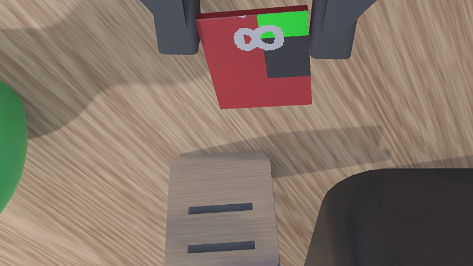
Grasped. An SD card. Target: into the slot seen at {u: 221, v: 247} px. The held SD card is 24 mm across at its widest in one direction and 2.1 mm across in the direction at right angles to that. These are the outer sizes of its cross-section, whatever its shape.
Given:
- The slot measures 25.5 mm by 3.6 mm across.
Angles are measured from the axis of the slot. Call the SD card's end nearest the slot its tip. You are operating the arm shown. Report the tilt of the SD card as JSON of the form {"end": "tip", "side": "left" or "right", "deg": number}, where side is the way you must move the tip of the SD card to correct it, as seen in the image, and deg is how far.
{"end": "tip", "side": "left", "deg": 4.8}
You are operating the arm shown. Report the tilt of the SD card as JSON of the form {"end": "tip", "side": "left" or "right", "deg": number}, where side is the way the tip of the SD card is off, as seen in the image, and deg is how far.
{"end": "tip", "side": "right", "deg": 4.8}
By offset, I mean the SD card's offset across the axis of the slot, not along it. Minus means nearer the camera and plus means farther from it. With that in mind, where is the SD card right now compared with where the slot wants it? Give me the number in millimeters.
-3 mm
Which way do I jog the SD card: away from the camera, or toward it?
away
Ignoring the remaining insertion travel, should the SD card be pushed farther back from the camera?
Yes.
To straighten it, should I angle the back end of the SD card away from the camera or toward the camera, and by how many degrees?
Away from the camera, 6.8 degrees
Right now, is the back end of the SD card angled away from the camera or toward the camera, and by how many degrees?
Toward the camera, 6.8 degrees
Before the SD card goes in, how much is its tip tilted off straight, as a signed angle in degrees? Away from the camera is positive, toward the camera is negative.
+6.8°
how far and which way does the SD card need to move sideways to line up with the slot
19 mm left
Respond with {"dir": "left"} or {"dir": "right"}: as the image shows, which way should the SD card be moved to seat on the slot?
{"dir": "left"}
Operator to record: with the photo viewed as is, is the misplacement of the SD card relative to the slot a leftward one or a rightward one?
Rightward
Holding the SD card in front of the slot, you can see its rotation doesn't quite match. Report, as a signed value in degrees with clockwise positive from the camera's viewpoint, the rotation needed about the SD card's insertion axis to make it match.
-5.4 degrees
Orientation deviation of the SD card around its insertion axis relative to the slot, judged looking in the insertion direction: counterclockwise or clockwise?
clockwise
